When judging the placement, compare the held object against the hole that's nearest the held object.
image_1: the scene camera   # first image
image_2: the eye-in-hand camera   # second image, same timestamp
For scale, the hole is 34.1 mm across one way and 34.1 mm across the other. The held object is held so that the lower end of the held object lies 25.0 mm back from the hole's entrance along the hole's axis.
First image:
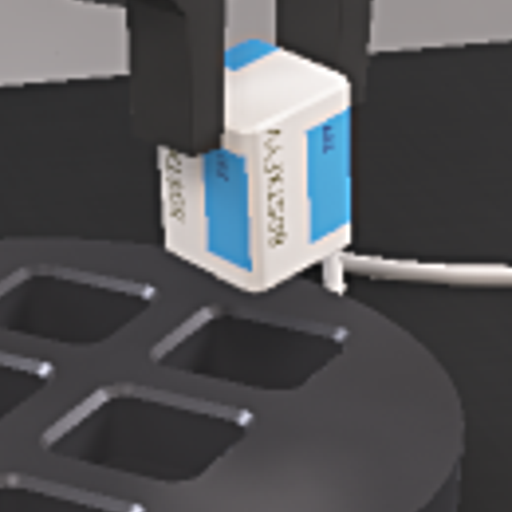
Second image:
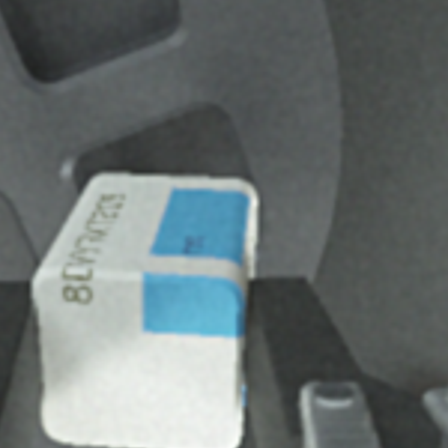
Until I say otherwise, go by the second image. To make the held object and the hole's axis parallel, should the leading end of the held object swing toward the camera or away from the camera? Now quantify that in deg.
away, 2.9°
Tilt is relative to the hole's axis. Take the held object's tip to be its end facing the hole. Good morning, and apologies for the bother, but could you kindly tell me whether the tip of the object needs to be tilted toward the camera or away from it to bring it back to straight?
Away
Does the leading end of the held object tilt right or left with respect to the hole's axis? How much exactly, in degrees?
right, 9.4°
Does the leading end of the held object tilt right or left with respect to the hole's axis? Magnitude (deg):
right, 9.4°
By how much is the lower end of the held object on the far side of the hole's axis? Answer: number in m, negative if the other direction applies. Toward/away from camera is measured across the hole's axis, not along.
0.0009
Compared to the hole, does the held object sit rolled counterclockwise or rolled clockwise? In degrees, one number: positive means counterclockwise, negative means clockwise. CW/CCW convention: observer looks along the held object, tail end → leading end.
-20.5
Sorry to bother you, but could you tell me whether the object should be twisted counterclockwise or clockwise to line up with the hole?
Counterclockwise
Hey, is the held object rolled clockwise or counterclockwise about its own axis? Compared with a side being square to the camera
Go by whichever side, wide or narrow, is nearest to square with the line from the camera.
counterclockwise
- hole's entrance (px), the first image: x=251, y=346
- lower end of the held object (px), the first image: x=257, y=245
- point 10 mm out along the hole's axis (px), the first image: x=252, y=305
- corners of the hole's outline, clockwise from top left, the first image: x=149, y=358, x=217, y=304, x=351, y=334, x=287, y=390
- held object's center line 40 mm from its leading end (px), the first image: x=250, y=85
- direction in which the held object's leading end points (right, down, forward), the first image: [0.12, 0.80, 0.59]
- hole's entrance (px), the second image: x=167, y=205
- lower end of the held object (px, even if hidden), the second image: x=171, y=252
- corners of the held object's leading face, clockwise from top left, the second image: x=93, y=177, x=251, y=183, x=246, y=324, x=99, y=315
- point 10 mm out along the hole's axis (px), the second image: x=169, y=221
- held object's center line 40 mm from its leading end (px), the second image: x=138, y=364
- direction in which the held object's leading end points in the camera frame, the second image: [0.15, -0.44, 0.89]
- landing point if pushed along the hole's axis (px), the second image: x=167, y=209
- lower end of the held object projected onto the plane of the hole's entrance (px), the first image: x=254, y=347
